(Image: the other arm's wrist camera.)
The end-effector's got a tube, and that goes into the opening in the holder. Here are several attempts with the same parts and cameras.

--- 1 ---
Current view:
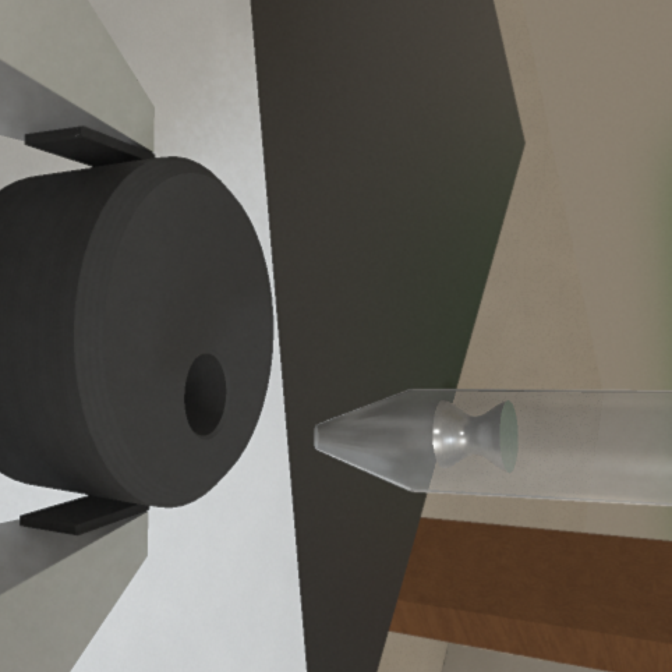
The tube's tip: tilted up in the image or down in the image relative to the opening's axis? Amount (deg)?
down, 4 degrees
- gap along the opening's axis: 19.9 mm

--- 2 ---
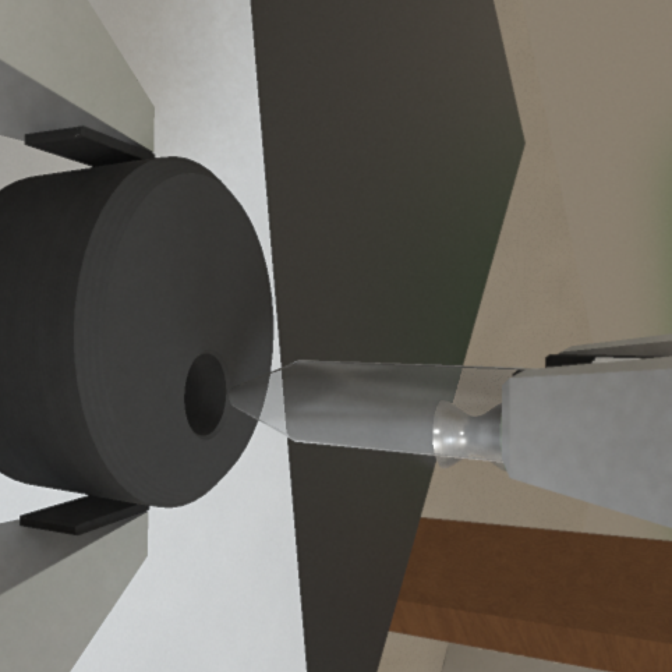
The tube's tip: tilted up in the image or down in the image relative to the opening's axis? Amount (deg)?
0 degrees
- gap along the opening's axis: 3.5 mm

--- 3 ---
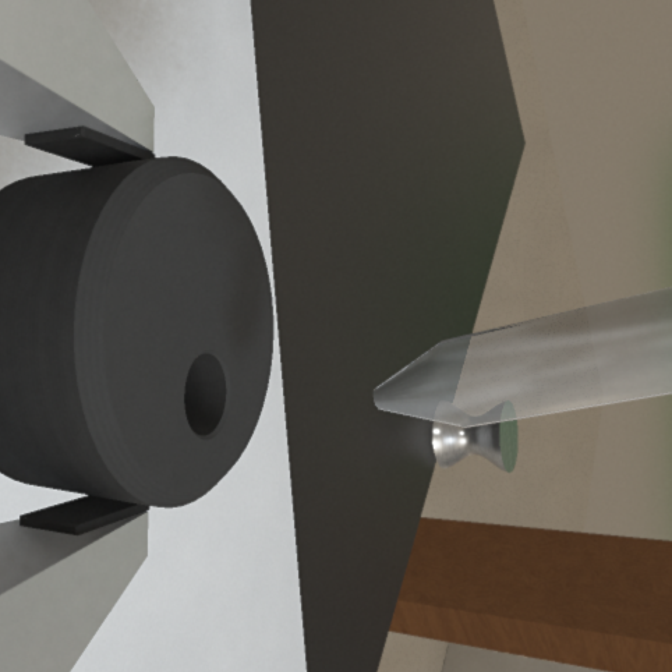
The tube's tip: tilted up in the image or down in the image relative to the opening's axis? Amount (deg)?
down, 15 degrees
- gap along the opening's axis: 19.4 mm

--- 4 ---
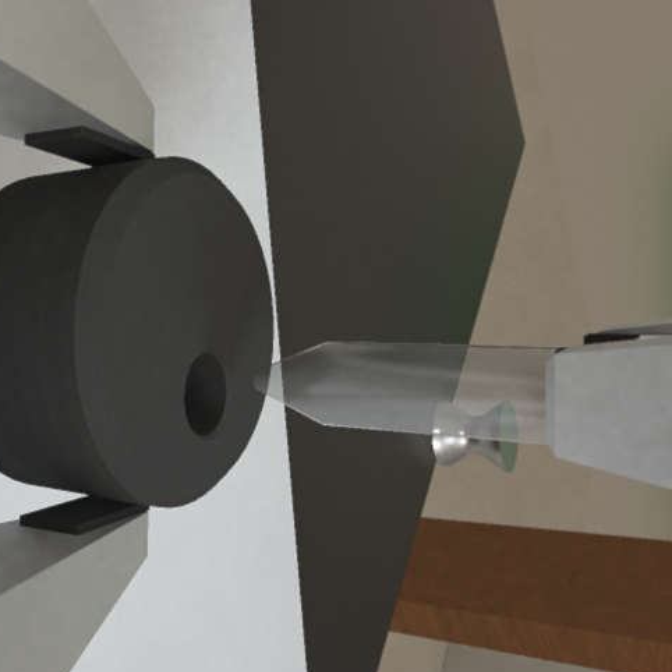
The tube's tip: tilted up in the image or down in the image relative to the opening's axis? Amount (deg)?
0 degrees
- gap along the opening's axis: 6.7 mm

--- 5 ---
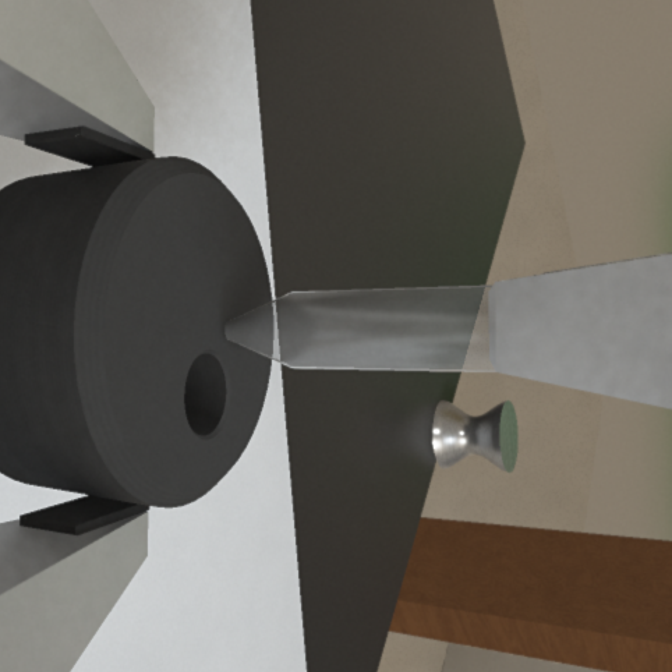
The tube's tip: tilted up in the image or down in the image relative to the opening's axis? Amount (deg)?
down, 1 degree
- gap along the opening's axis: 0.3 mm

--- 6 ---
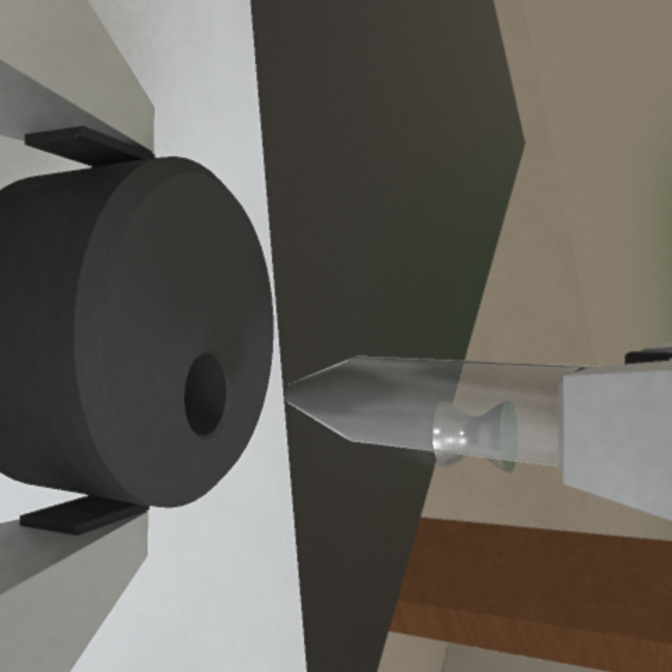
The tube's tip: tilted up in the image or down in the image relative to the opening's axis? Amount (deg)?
up, 1 degree
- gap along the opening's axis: 10.0 mm
